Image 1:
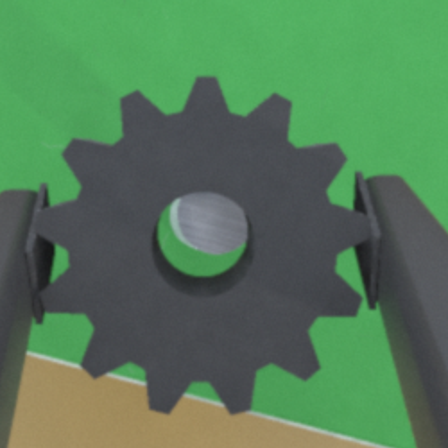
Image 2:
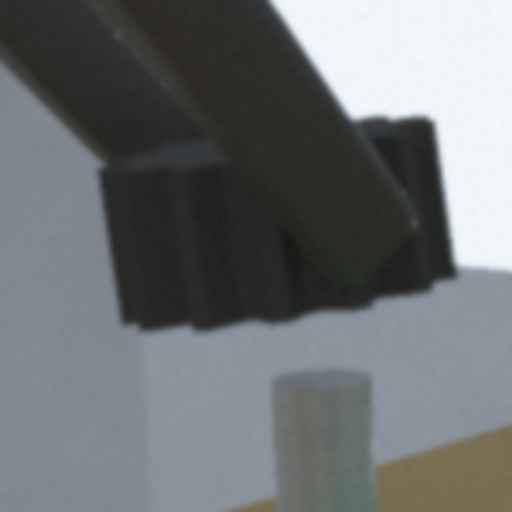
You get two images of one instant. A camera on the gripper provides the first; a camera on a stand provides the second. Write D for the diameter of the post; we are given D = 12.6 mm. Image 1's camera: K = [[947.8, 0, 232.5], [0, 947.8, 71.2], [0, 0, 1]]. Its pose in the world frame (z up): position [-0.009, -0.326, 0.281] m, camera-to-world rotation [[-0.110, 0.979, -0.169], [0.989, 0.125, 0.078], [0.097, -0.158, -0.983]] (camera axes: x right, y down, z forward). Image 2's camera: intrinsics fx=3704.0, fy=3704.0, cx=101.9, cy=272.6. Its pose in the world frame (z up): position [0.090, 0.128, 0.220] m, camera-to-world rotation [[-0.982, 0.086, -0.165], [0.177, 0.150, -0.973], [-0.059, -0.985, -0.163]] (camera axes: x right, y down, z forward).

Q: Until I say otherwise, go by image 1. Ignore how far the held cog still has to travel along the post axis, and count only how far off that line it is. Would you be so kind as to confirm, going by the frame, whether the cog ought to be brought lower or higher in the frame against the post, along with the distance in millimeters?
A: Higher, 2.6 mm
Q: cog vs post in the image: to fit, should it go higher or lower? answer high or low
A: high
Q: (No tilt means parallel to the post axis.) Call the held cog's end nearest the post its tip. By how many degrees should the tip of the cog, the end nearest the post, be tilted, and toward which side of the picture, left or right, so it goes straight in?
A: 4° to the left
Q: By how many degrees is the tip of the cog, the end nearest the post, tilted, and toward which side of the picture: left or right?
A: 4° to the right
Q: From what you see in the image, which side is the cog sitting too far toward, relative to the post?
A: The left
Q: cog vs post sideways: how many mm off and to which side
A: 2.9 mm, left
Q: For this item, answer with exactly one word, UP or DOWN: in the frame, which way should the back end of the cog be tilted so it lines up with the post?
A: UP
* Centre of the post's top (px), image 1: (217, 213)
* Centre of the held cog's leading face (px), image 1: (203, 231)
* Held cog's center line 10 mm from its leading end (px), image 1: (203, 237)
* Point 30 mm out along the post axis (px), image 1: (236, 211)
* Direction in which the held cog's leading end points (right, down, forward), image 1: [-0.03, 0.08, 1.00]
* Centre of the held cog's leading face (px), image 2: (289, 298)
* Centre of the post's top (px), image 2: (321, 379)
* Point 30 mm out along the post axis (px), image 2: (309, 140)
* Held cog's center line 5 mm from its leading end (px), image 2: (283, 259)
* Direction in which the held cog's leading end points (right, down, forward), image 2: [0.15, 0.98, 0.12]
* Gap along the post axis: 10.1 mm
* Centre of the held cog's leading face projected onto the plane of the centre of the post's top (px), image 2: (293, 377)
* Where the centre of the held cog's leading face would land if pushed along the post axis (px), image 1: (198, 230)
